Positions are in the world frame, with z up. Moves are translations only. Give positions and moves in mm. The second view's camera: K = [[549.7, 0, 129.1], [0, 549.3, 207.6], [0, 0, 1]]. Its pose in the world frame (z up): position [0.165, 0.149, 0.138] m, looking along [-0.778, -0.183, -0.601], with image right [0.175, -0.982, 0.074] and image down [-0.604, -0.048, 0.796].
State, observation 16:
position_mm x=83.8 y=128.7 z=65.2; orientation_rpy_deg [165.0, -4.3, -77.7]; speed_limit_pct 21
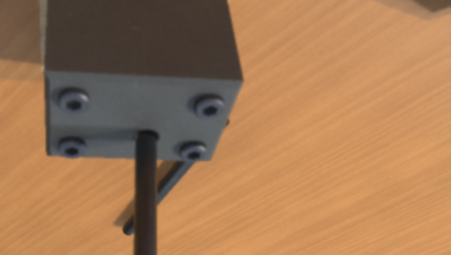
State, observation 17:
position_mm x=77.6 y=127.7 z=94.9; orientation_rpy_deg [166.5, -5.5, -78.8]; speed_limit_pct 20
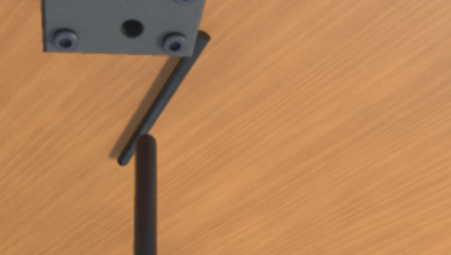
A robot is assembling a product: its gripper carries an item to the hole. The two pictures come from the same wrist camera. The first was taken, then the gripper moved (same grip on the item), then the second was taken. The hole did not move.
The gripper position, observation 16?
x=83.8 y=128.7 z=65.2
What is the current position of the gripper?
x=77.6 y=127.7 z=94.9
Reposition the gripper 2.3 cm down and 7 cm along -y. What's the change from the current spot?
x=0.0 y=-70.0 z=-23.0
